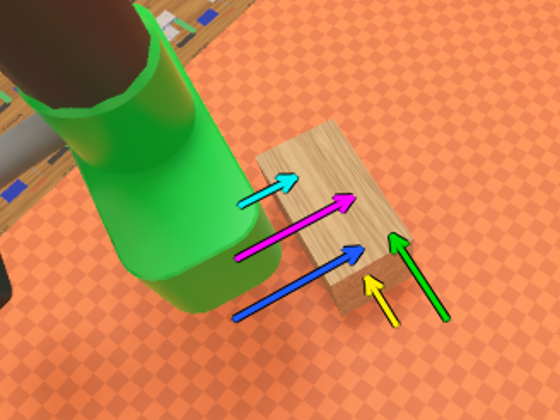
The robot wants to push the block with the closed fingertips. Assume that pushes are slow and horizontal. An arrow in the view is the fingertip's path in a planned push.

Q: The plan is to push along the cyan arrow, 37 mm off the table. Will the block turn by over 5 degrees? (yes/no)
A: yes

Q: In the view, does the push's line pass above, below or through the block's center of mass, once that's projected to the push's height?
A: Above it

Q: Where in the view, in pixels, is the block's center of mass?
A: (337, 220)

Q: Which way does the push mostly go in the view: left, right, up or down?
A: right
